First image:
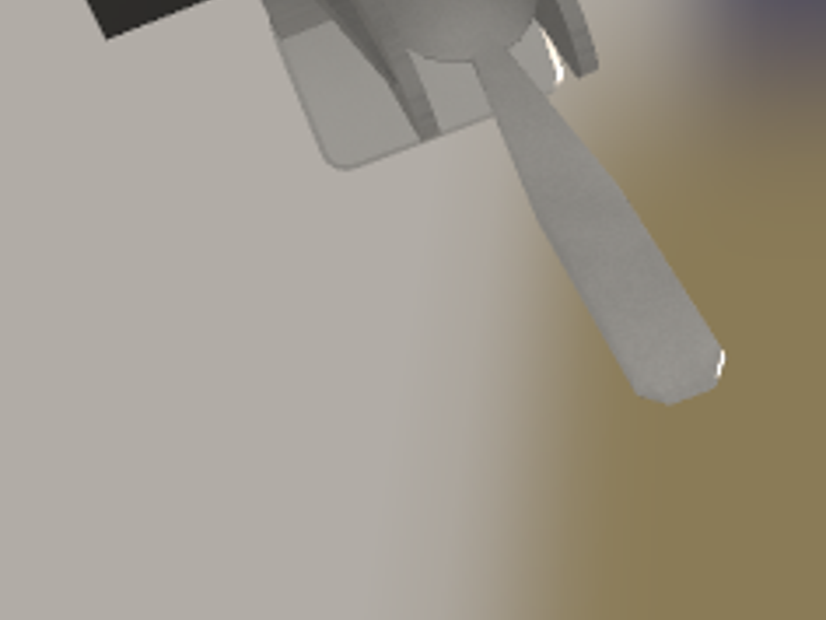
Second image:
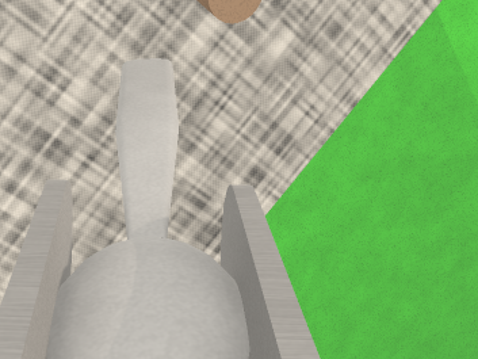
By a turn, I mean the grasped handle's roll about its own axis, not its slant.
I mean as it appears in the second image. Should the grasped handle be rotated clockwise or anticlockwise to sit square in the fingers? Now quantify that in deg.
5° clockwise
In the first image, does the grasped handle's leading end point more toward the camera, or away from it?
Toward
